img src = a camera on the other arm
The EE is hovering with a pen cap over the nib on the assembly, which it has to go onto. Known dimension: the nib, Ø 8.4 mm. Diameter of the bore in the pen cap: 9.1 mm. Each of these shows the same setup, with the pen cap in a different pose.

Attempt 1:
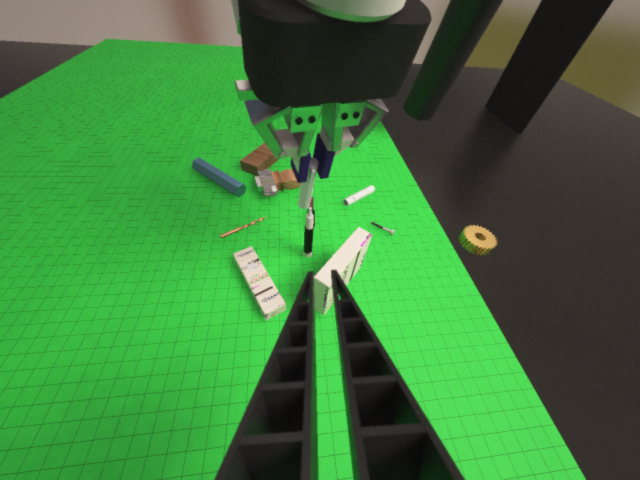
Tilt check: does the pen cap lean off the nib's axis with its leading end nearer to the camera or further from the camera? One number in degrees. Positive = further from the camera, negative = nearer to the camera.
13
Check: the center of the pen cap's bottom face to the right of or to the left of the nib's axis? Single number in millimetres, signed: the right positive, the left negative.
-6.4
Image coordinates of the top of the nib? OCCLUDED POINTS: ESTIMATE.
[310, 208]

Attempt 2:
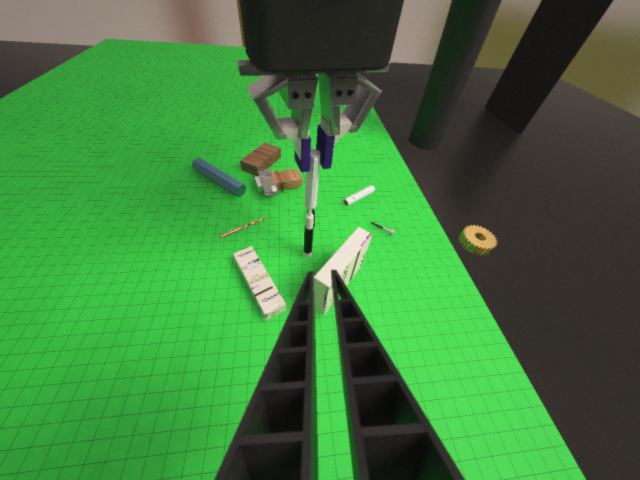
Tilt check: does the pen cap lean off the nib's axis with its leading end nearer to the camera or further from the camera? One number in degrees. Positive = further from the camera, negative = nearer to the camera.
0
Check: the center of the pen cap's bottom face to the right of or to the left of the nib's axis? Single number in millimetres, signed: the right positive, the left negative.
0.0
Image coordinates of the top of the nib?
[310, 208]

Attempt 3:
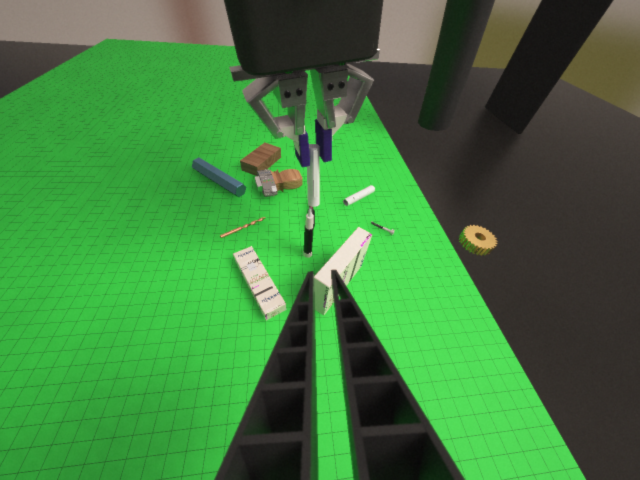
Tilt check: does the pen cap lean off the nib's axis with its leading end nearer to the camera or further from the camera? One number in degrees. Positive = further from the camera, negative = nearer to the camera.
-10
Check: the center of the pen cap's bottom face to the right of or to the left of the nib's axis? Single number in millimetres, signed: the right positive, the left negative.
3.1
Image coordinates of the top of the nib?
[310, 208]

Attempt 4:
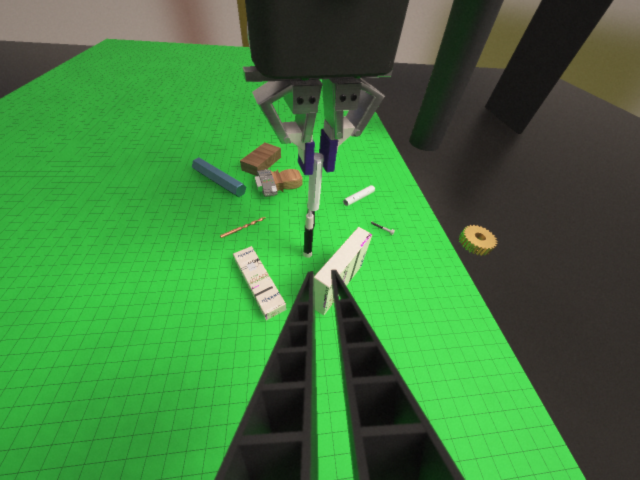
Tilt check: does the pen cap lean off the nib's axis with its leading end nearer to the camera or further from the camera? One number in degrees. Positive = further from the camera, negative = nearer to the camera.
0
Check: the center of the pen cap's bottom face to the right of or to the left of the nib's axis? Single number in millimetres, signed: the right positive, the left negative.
2.8
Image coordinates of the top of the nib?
[310, 208]

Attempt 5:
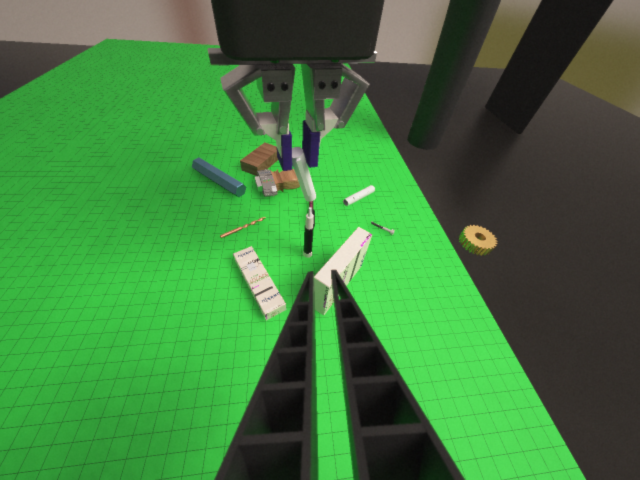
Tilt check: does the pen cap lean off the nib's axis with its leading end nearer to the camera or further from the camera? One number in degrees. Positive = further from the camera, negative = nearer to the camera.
14
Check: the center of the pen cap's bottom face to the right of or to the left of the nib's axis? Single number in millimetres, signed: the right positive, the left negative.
-0.5
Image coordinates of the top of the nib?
[310, 208]

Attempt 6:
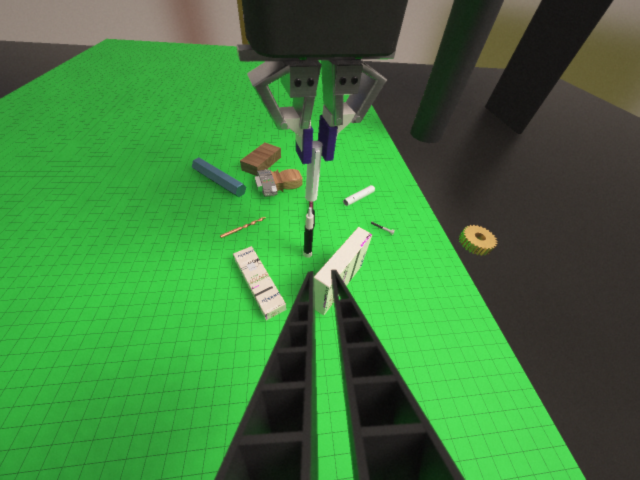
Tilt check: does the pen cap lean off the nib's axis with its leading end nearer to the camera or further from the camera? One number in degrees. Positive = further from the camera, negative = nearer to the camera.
2
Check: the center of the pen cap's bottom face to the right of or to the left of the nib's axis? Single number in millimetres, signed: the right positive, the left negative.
0.2
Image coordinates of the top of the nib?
[310, 208]

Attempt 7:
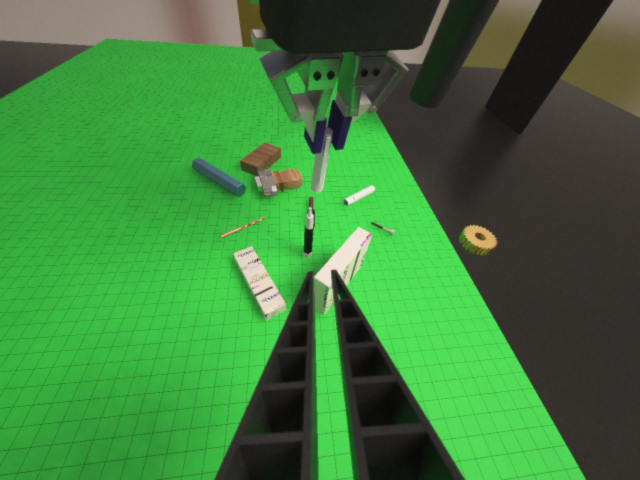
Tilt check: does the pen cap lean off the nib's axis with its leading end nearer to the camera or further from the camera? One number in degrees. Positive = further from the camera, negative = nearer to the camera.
1
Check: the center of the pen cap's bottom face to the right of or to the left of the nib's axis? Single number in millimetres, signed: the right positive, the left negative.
4.7
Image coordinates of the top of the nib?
[310, 208]

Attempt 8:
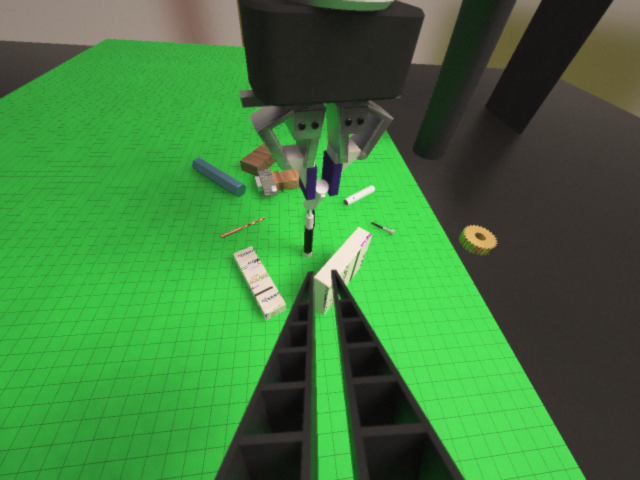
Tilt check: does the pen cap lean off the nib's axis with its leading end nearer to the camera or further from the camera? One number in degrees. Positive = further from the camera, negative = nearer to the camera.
34
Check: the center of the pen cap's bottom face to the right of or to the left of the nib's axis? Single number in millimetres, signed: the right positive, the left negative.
-1.5
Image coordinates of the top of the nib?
[310, 208]
